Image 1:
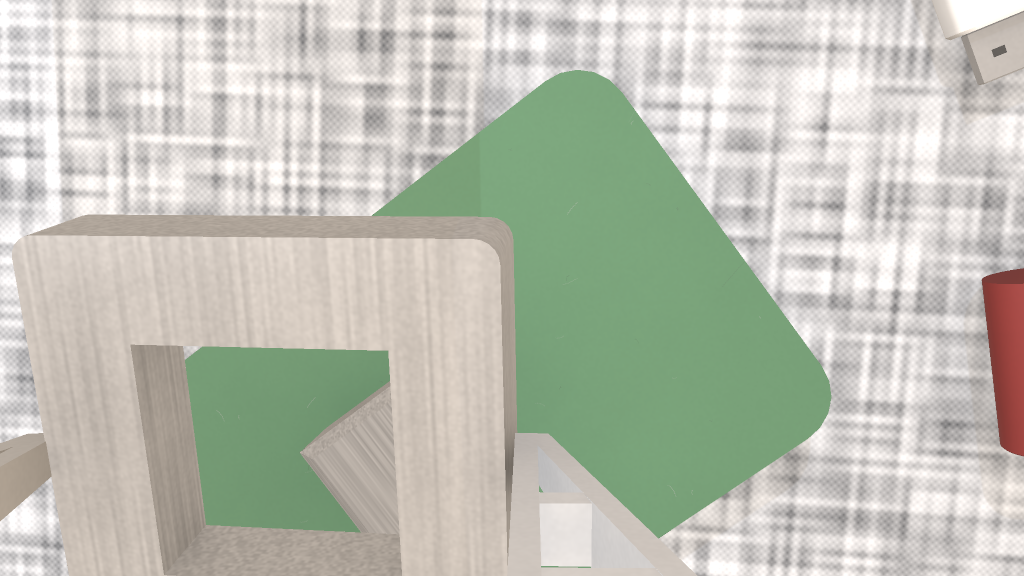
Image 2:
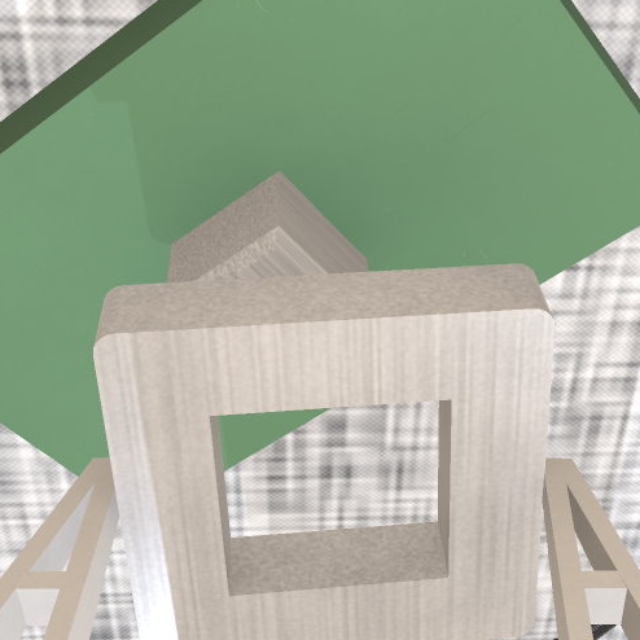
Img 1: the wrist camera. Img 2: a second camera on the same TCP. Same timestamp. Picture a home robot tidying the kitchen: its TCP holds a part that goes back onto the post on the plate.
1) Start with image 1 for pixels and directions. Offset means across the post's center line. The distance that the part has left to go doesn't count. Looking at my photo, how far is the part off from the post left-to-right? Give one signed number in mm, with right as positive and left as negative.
-9.0 mm
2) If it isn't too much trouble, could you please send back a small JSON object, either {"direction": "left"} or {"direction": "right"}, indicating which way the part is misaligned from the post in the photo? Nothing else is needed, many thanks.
{"direction": "left"}
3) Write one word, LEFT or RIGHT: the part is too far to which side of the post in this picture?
LEFT
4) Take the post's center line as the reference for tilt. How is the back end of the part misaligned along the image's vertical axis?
Tilted down
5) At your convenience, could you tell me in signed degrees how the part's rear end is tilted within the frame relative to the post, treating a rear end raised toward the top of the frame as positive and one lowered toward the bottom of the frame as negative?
-9.1°
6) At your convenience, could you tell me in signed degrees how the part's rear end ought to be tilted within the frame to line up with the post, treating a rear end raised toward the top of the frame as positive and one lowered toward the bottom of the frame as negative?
+9.1°
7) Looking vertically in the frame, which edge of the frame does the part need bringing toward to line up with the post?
The bottom edge
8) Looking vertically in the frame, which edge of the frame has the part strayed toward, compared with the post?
The top edge
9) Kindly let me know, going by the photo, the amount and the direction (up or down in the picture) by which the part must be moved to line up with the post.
Down, 12.0 mm
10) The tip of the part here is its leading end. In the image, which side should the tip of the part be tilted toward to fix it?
Left
